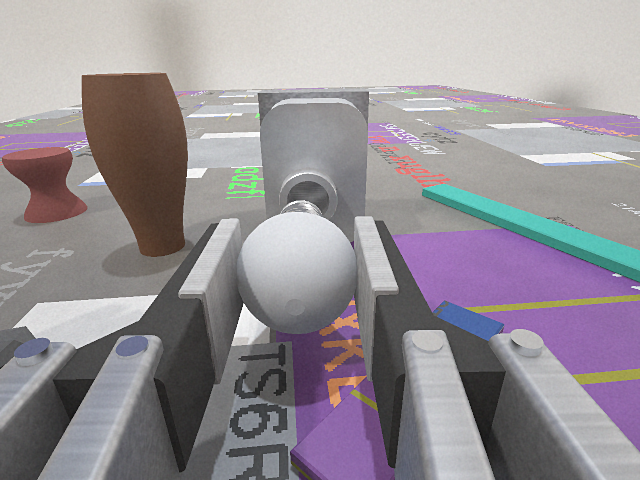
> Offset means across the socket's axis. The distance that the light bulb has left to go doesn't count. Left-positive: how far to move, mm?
-2.2 mm
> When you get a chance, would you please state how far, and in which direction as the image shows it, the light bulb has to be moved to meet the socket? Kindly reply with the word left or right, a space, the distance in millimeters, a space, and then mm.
right 2.2 mm
